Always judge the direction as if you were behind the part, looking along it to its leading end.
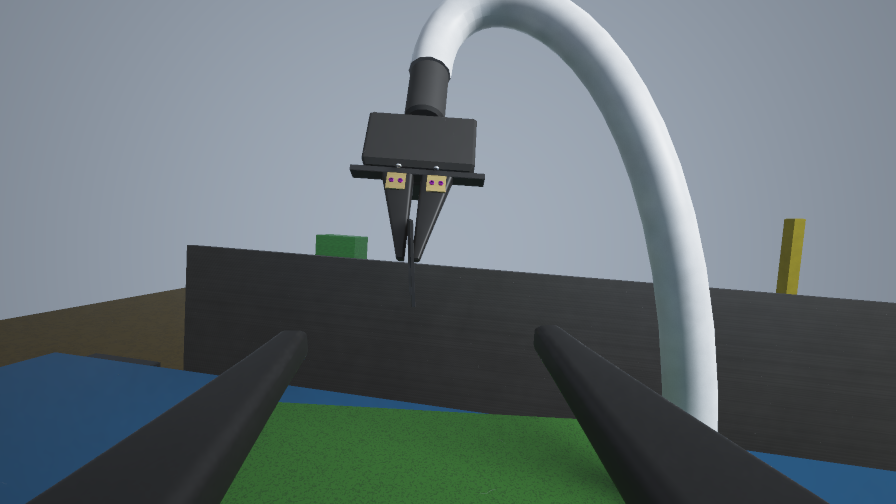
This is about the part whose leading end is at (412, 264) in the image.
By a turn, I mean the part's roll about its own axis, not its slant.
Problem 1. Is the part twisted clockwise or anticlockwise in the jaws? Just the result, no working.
clockwise
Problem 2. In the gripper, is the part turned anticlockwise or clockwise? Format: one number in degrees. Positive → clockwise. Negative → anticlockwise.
5
